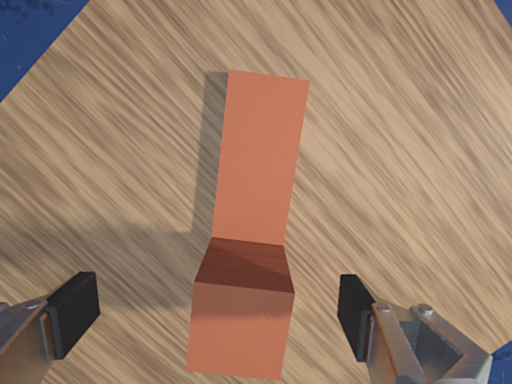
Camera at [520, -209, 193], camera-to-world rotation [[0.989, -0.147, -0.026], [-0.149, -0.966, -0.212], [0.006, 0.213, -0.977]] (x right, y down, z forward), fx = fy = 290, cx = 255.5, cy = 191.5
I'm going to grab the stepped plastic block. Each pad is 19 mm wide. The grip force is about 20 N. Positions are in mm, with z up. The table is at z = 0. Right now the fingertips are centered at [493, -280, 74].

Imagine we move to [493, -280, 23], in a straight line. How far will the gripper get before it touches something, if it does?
All the way

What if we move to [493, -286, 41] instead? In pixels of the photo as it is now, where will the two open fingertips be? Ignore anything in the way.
[132, 271] and [322, 273]

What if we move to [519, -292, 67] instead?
[165, 302] and [389, 304]

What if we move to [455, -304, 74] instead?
[34, 351] and [263, 352]
